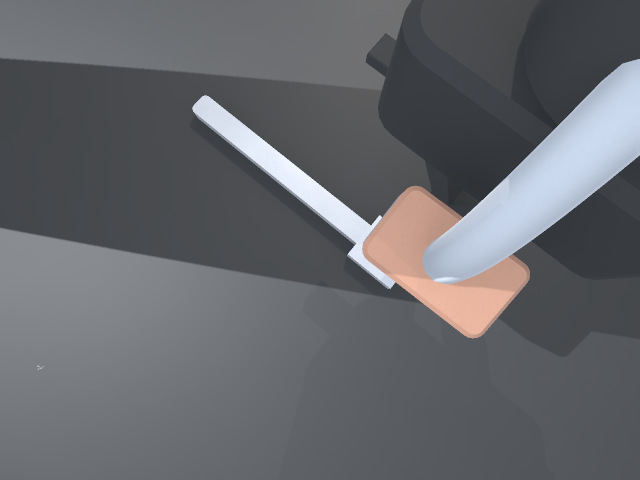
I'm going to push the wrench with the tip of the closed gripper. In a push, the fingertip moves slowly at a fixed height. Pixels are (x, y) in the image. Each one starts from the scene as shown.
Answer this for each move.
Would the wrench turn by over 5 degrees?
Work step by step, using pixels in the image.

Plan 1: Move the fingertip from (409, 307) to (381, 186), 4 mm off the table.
Center of mass: (307, 191)
Looking along the push, its line passes 43 mm right of the center of mass.
Pushing on the right turns it counterclockwise.
Answer: Yes

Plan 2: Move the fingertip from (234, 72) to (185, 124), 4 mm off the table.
Center of mass: (307, 191)
Looking along the push, its line passes 85 mm right of the center of mass.
Pushing on the right turns it counterclockwise.
Answer: Yes

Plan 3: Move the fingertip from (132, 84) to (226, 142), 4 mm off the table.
Center of mass: (307, 191)
The line of the push goes through the center of mass.
That leaves almost no lever to turn it.
Answer: No

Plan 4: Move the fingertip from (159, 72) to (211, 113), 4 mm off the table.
Center of mass: (307, 191)
The line of the push goes through the center of mass.
That leaves almost no lever to turn it.
Answer: No

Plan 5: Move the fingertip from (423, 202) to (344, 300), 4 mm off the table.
Center of mass: (307, 191)
Looking along the push, its line passes 57 mm left of the center of mass.
Pushing on the left turns it clockwise.
Answer: Yes
